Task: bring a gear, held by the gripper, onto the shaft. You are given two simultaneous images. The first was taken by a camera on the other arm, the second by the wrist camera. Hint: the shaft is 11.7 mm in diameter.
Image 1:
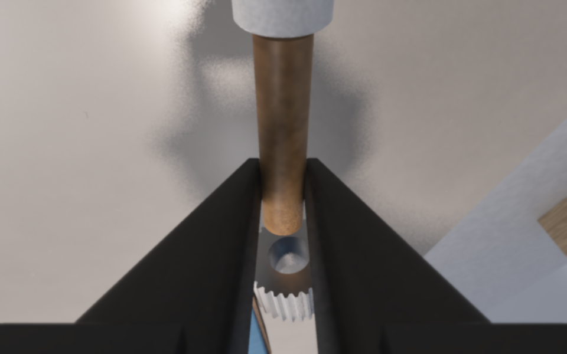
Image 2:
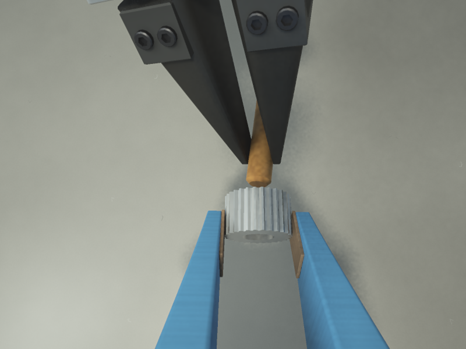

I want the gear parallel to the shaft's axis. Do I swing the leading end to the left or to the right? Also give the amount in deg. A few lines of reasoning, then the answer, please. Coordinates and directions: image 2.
Leading end at (257, 197)
10 mm back along its center line: (257, 220)
If it were straight, that would be at (255, 220)
The difference has a component of 2.9 px to the right
At about 2.4 px/mm, that's 2.9 / 2.4 = 1.2 mm
Its tail end leans asin(1.2 / 10) = 7° that way, so its leading end points to the left
So: 7 deg right
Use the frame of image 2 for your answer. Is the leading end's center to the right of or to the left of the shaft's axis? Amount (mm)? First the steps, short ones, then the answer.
Leading end at (257, 197), shaft at (258, 184)
Gap along the axis ≈ 8.3 mm
Pushed straight on, it lands at (259, 180)
Its miss has a component of 0.9 px to the right
Scale that way ≈ 2.23 px/mm
Offset = 0.9 / 2.23 = 0.4 mm
So: 0.4 mm right
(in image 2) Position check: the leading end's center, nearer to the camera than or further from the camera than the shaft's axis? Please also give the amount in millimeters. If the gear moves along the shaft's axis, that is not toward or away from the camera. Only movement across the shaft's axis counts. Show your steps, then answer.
Image 2: leading end at (257, 197), shaft at (258, 184)
Image 1: leading end at (289, 254), shaft at (283, 223)
Let g be the gap along the axis, d the offset away from image 2's camera, and s the offset to the right in image 2
s ≈ 0.4 mm
In image 2 it looks 5.8 mm out along the axis: 0.93 g + 0.36 d = 5.8
In image 1 it looks 9.3 mm out along the axis: 0.63 g - 0.75 d - 0.2 s = 9.3
Solving: g = 8.4 mm, d = -5.5 mm
So: 5.5 mm nearer
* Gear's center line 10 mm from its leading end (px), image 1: (292, 271)
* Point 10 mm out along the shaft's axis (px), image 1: (283, 243)
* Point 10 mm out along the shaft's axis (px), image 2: (255, 205)
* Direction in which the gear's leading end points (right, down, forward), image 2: [0.02, -0.92, 0.38]
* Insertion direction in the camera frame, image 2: [0.14, -0.91, 0.38]
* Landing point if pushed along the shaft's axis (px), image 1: (289, 237)
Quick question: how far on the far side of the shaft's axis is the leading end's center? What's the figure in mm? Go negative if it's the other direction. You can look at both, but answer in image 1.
-5.2
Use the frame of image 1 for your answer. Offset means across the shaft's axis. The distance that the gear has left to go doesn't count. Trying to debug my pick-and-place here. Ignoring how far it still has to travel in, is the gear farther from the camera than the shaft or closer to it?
Closer
